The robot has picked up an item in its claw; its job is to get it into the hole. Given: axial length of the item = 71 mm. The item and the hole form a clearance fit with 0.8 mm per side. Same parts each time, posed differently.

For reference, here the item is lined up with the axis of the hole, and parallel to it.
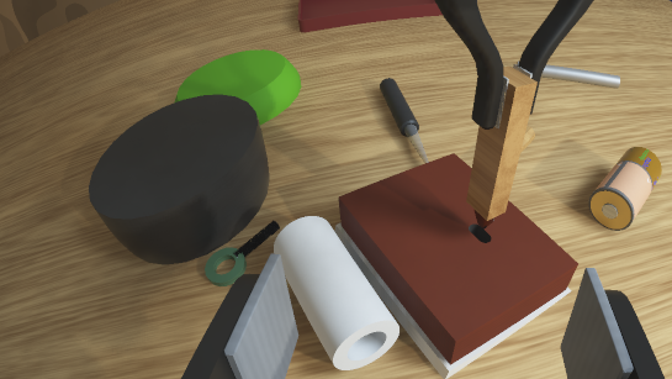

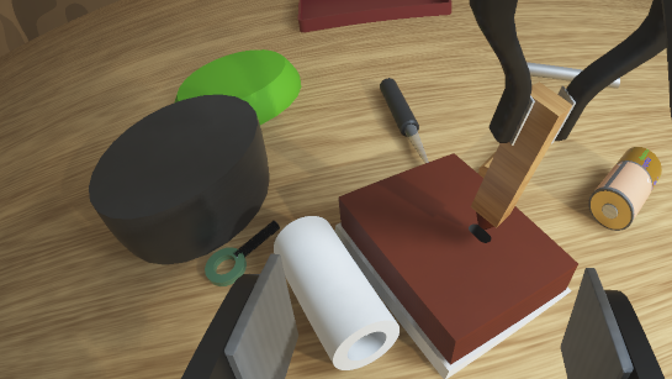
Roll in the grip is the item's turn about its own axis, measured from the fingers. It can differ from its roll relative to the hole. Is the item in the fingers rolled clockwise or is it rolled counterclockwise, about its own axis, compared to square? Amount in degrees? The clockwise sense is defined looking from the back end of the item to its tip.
32 degrees counterclockwise

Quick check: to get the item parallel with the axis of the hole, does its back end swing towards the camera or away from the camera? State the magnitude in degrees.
7 degrees away

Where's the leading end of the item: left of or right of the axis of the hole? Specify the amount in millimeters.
0.3 mm right

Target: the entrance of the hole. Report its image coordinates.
(479, 233)

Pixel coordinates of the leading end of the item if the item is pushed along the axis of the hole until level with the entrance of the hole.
(480, 236)

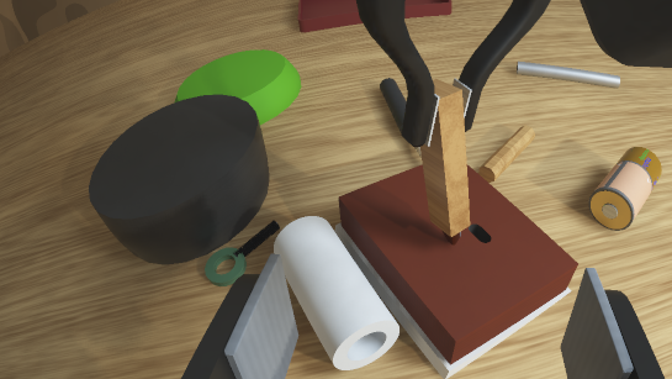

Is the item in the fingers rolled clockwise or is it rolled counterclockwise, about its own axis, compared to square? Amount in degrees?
1 degree clockwise

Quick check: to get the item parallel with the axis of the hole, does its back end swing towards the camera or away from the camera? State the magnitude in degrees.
0 degrees

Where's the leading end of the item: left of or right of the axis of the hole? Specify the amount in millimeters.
11.3 mm left

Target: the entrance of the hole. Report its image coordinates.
(479, 233)

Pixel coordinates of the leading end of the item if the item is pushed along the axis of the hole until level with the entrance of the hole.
(451, 242)

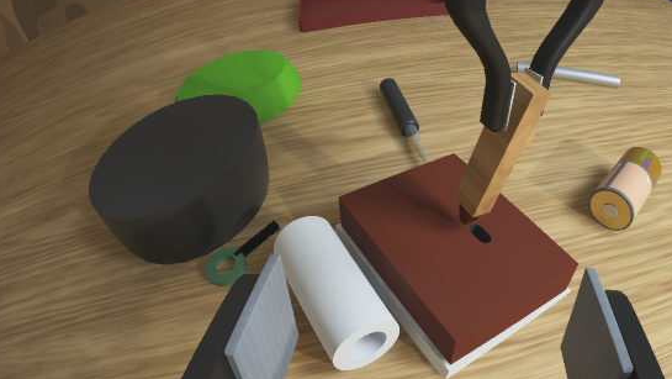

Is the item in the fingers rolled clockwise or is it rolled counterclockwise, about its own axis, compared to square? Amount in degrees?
1 degree clockwise

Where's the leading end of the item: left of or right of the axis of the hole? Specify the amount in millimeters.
8.2 mm left

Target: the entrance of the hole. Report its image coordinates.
(479, 233)

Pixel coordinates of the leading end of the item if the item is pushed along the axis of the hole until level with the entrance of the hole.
(462, 226)

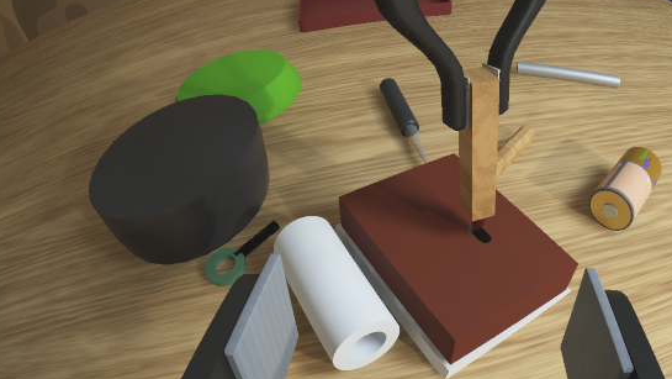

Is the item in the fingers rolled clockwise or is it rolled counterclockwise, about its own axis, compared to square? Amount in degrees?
16 degrees clockwise

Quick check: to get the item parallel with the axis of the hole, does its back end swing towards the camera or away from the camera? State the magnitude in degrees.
2 degrees towards

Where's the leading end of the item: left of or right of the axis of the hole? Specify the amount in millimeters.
1.9 mm left

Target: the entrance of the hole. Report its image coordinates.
(479, 233)

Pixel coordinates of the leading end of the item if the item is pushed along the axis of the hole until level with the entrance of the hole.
(476, 231)

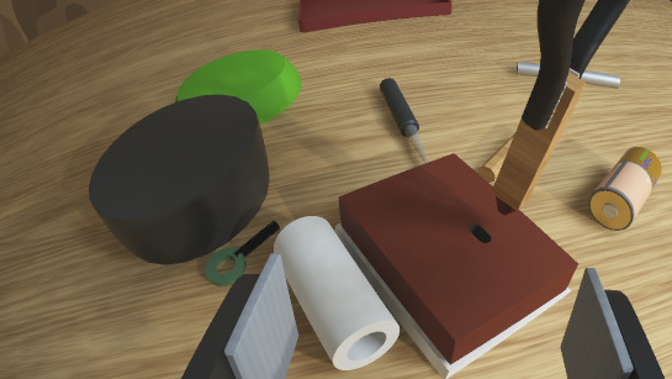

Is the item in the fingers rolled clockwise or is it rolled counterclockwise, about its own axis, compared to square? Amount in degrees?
0 degrees

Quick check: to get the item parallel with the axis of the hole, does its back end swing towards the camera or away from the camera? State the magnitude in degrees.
4 degrees away

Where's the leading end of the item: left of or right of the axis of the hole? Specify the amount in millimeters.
7.4 mm right

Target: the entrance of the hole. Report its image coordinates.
(479, 233)

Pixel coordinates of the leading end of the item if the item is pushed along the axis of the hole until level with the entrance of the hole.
(498, 226)
